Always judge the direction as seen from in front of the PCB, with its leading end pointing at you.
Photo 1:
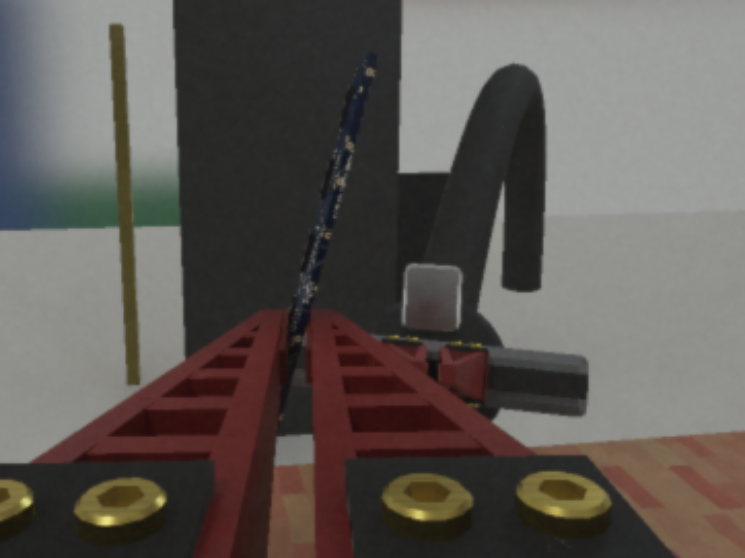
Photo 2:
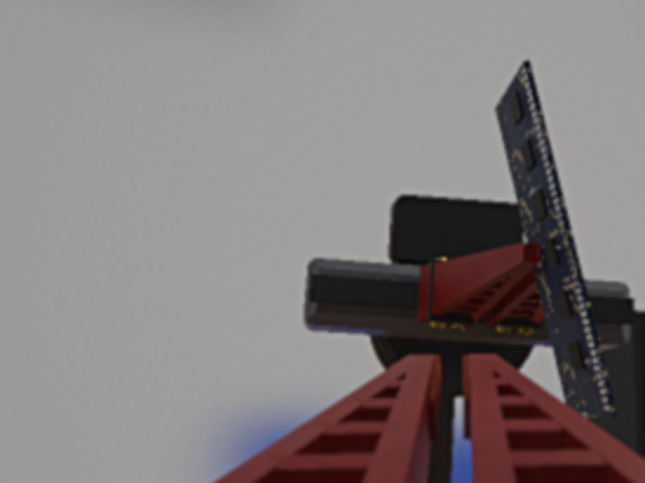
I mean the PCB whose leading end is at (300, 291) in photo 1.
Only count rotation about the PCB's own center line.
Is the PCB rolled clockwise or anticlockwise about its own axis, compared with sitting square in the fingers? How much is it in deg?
16° anticlockwise
